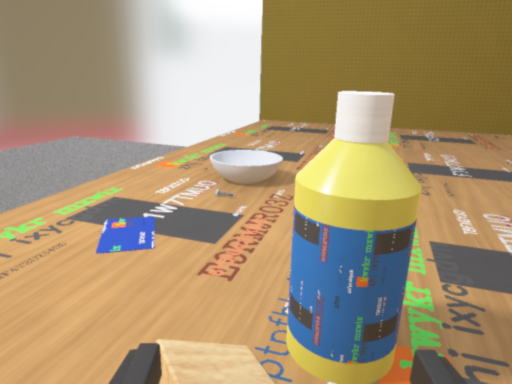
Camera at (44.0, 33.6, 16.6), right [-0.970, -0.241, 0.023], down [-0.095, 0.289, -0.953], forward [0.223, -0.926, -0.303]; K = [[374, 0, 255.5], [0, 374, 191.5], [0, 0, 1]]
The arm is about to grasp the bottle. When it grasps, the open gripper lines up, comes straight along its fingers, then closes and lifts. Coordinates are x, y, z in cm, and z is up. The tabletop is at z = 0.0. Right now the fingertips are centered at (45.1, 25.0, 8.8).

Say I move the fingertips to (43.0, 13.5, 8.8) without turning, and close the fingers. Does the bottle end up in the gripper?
Yes.

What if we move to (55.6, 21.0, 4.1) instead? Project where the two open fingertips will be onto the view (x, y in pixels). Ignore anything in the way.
(7, 338) and (154, 341)

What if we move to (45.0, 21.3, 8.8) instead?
(210, 291) and (400, 295)

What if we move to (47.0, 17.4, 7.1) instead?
(201, 272) and (344, 275)

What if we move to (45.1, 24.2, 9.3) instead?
(172, 326) and (410, 332)

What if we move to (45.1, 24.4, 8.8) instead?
(170, 346) and (408, 351)

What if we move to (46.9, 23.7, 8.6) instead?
(131, 324) and (348, 329)

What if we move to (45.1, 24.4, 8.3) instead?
(170, 358) and (406, 363)
